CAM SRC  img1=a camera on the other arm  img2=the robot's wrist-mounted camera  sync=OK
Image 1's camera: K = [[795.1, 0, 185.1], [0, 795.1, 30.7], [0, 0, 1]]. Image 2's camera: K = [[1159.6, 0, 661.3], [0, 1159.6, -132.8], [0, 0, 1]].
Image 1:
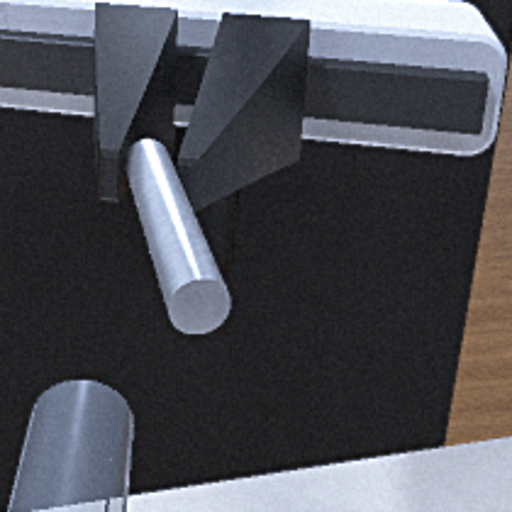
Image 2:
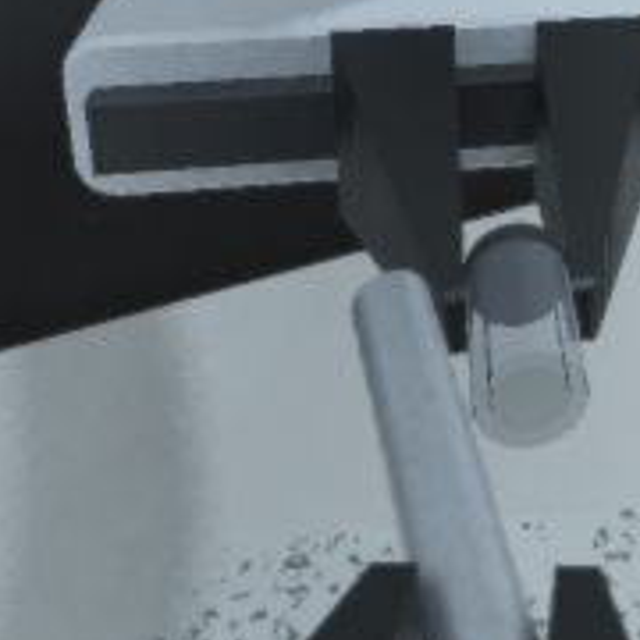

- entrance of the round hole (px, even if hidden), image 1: [82, 423]
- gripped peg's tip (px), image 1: [199, 306]
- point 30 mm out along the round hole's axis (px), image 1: [104, 287]
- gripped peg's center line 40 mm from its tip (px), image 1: [150, 170]
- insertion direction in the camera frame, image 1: [0.00, 0.27, -0.96]
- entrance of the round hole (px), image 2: [530, 400]
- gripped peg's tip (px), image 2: [390, 304]
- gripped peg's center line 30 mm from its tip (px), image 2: [454, 542]
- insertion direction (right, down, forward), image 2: [-0.19, -0.30, 0.93]
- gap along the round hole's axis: 2.2 mm
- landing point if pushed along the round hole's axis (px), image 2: [391, 290]
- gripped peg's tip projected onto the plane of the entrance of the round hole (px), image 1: [200, 317]

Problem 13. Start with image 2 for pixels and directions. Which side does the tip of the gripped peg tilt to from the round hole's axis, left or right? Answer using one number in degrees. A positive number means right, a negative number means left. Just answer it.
-11

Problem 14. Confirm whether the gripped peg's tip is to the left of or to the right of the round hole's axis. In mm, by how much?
left, 14.2 mm

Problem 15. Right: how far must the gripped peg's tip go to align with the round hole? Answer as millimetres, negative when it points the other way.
+14.2

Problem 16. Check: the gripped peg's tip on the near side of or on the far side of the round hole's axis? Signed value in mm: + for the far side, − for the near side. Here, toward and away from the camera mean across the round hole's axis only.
-16.3

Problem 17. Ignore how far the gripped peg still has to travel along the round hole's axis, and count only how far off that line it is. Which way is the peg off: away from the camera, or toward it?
toward
